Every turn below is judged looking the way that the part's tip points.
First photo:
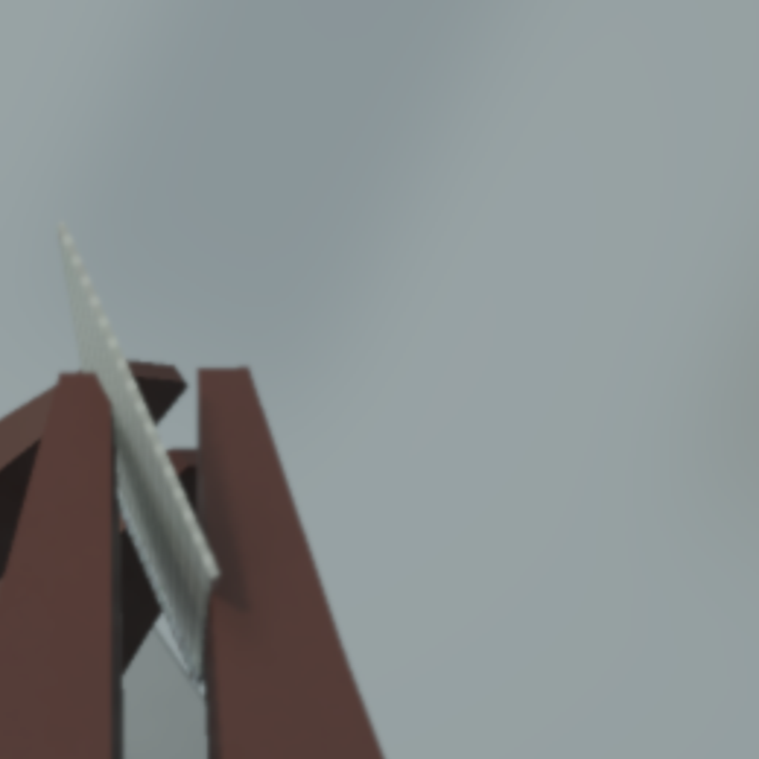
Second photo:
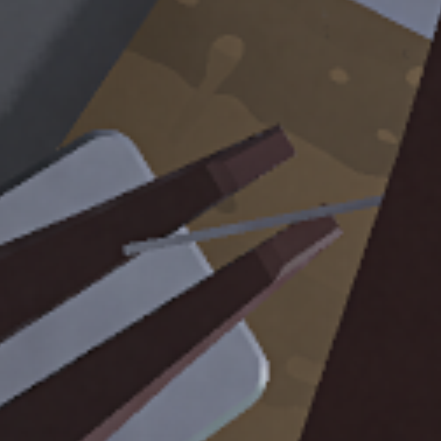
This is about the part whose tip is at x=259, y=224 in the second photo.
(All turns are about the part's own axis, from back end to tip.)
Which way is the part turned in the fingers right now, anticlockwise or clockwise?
anticlockwise

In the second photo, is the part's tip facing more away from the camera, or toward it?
toward
